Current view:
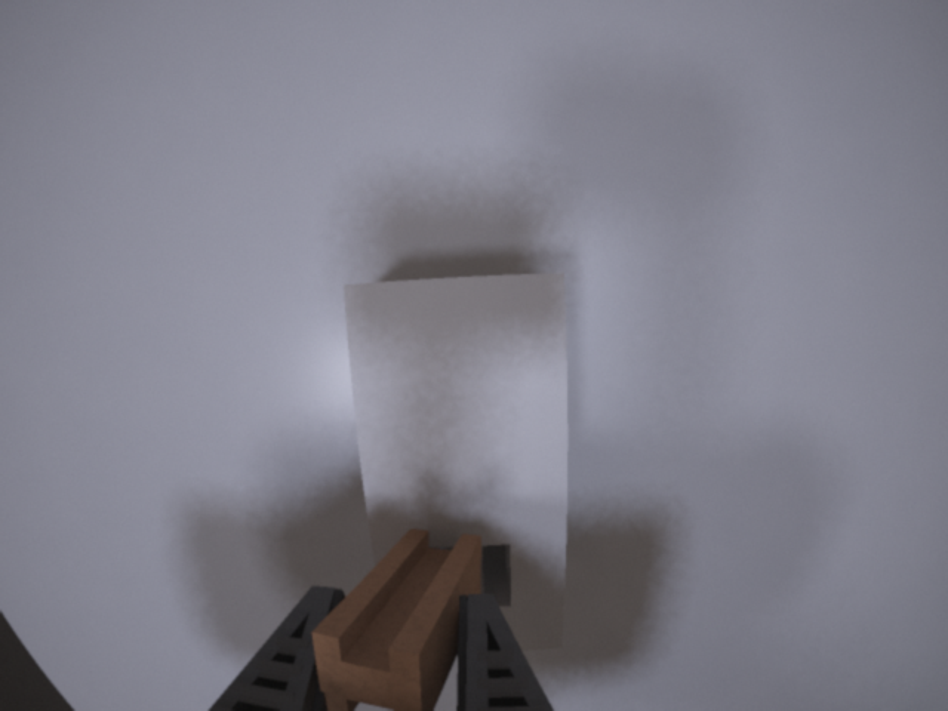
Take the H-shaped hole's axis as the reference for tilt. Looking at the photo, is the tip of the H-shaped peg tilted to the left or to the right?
To the right.

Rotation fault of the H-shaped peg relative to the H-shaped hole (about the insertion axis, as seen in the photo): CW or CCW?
CW

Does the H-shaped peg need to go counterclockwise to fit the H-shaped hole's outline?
Yes

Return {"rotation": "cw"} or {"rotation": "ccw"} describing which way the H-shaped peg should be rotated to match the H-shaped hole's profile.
{"rotation": "ccw"}

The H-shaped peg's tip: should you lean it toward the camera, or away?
toward

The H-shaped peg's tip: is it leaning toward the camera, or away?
away

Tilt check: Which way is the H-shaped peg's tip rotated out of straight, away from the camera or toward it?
The tip is rotated 7° away from the camera.

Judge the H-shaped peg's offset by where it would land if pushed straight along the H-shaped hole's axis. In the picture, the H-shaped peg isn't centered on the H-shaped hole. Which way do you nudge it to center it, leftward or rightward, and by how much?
Rightward, 5.4 mm

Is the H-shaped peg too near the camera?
Yes
